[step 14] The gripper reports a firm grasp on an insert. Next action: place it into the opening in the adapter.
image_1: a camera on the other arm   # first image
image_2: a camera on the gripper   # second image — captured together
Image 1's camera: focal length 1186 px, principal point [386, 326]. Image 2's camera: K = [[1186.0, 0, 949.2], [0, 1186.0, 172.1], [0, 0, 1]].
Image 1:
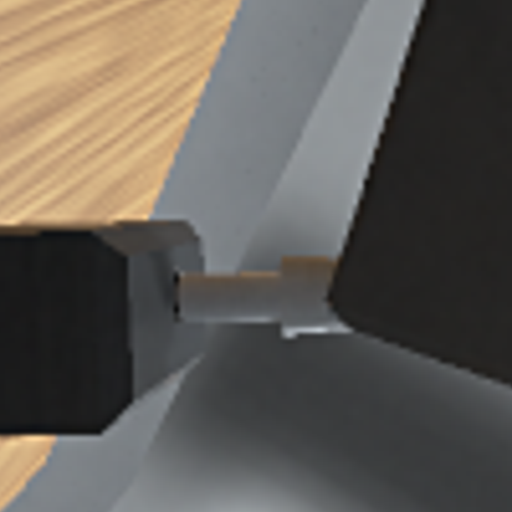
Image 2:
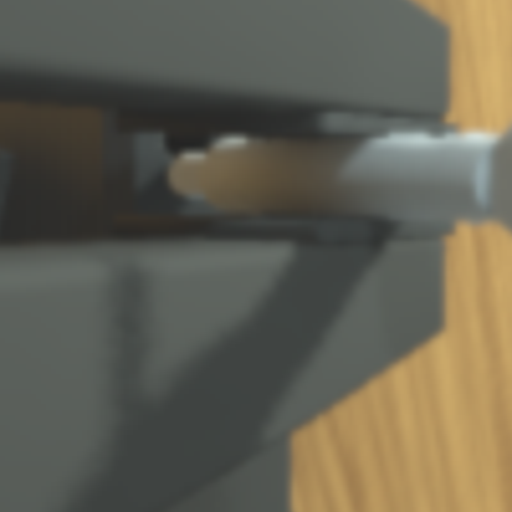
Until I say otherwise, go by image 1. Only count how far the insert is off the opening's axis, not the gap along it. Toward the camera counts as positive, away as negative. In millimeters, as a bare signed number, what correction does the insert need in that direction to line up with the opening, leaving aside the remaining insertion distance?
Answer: -3
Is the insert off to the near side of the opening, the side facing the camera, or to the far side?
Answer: near
